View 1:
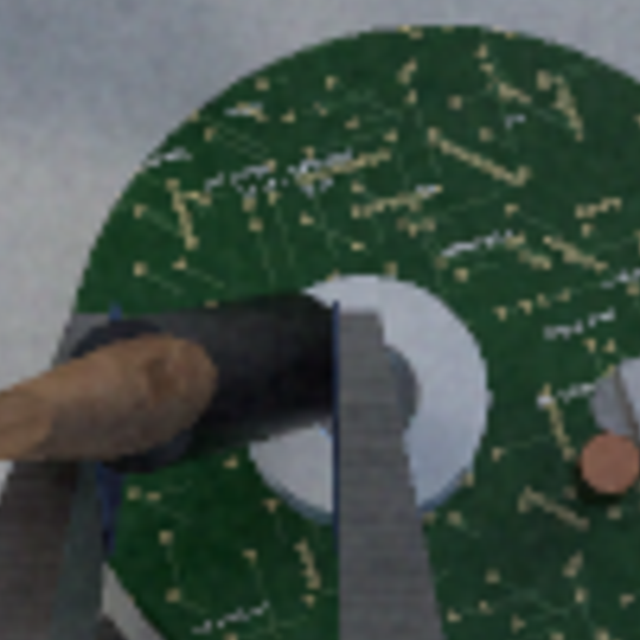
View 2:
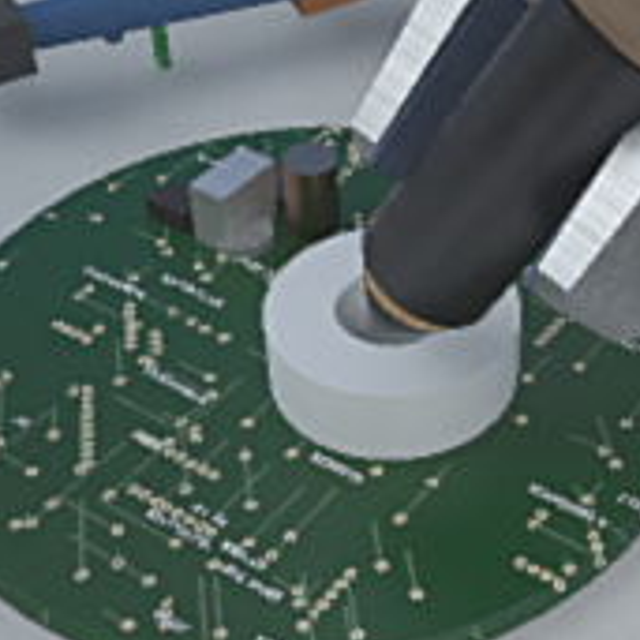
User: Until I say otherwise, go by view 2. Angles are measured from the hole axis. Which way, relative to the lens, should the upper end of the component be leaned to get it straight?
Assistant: Away from the lens
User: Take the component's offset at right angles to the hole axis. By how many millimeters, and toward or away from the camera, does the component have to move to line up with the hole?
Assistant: 4.9 mm away from the camera.
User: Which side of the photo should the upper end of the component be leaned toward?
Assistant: The left.
